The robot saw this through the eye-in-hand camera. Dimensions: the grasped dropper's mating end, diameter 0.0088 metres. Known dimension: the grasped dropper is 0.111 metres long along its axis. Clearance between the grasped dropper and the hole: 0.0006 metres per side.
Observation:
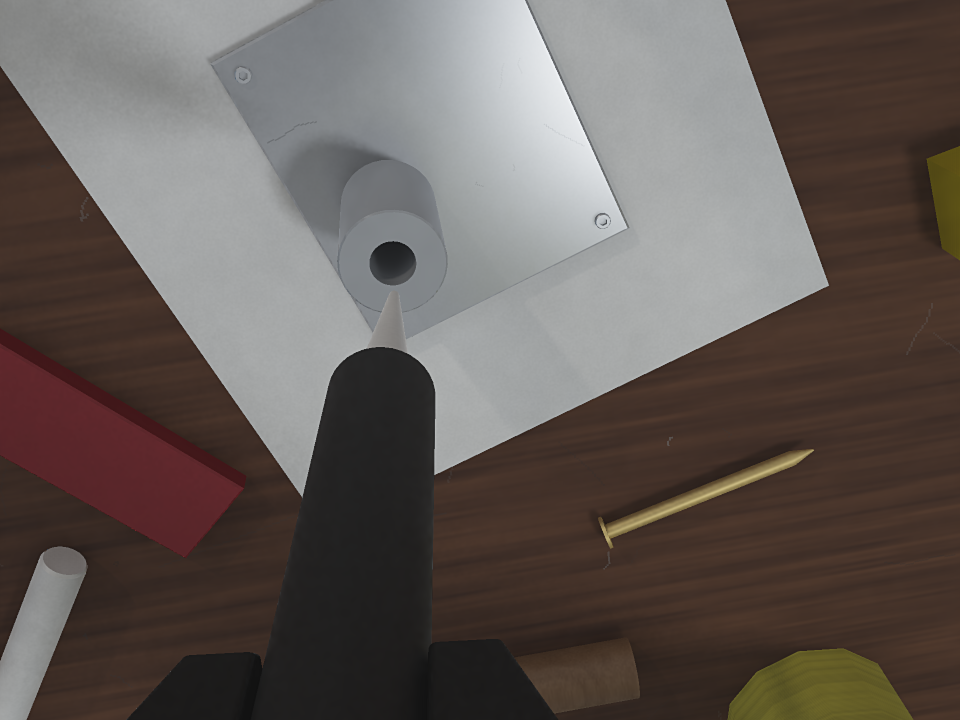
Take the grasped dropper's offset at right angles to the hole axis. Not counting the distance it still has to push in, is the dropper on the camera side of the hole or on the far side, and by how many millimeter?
On the camera side, 9.2 mm.

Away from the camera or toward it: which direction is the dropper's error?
Toward the camera.

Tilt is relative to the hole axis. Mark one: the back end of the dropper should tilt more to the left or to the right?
right

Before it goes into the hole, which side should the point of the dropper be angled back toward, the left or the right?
It should be angled back toward the left.

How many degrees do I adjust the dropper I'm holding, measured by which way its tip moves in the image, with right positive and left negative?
-4°
